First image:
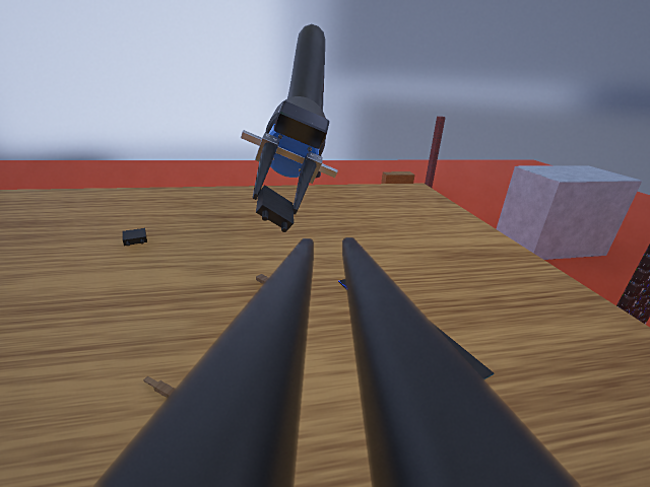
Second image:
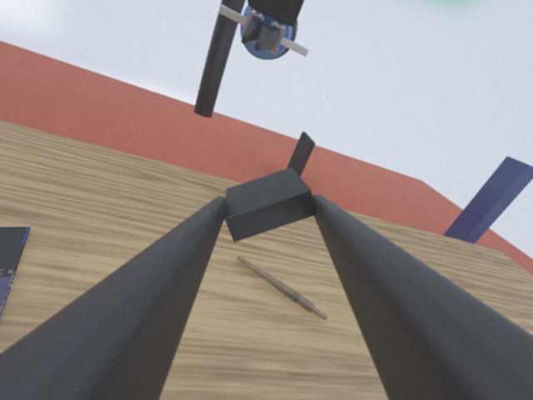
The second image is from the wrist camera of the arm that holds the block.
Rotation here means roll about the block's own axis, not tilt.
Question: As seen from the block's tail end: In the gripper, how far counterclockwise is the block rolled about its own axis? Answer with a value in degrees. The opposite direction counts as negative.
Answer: 16.0
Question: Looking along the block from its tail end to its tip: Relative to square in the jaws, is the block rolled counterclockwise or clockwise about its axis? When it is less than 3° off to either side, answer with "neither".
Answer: Counterclockwise
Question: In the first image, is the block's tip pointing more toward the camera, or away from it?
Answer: Toward
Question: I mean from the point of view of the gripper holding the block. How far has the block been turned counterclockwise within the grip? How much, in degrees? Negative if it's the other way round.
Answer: 16.0
